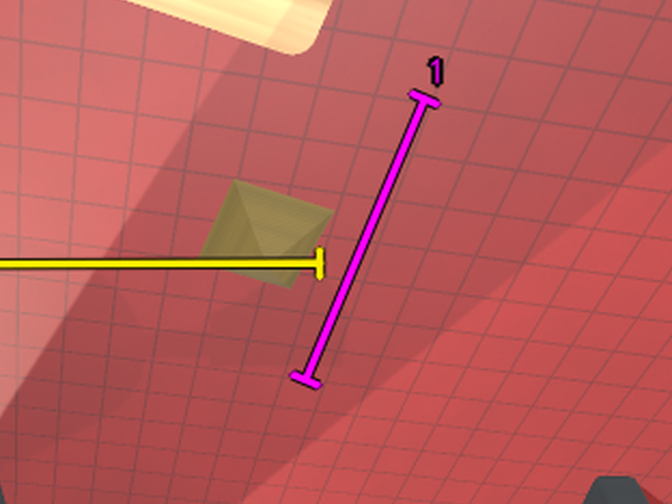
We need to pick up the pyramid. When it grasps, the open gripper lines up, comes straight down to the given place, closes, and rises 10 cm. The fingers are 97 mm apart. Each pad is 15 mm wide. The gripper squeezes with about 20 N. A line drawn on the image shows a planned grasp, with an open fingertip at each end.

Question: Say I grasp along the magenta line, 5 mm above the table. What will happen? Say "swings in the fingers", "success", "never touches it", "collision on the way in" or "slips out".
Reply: never touches it
